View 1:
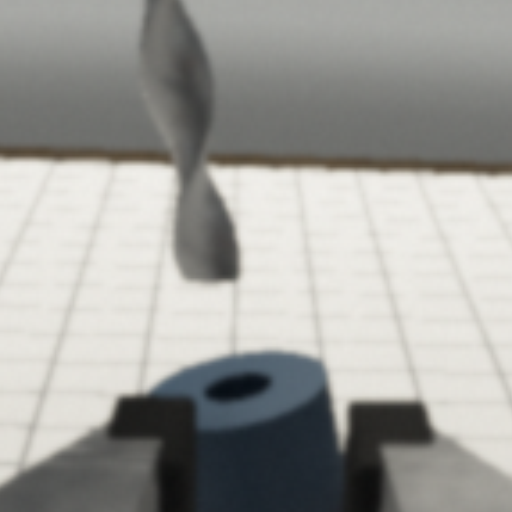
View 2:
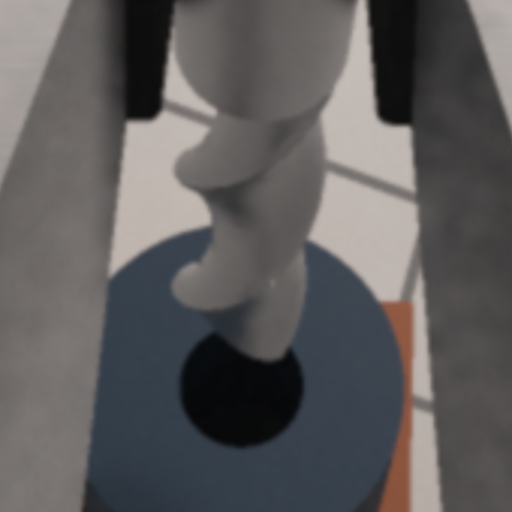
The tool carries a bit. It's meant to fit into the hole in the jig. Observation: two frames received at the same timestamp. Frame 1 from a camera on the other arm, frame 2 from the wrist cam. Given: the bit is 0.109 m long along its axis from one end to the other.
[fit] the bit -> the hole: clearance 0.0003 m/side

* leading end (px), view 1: [210, 278]
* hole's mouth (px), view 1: [237, 387]
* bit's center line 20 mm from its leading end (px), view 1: [191, 164]
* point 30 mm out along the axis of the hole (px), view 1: [204, 224]
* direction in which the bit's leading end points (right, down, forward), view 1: [0.14, 0.89, 0.44]
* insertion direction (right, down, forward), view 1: [0.17, 0.89, 0.43]
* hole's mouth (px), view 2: [241, 385]
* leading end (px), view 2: [236, 311]
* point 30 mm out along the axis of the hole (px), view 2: [243, 285]
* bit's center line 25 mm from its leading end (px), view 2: [244, 219]
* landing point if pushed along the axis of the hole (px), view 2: [235, 376]
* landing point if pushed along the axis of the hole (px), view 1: [233, 386]
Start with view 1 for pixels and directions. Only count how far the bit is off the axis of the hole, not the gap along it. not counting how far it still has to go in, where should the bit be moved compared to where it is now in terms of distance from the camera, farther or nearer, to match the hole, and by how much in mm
nearer, 0.8 mm
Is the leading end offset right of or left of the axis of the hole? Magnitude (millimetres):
0.8 mm left
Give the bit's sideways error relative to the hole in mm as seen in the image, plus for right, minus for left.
-0.8 mm
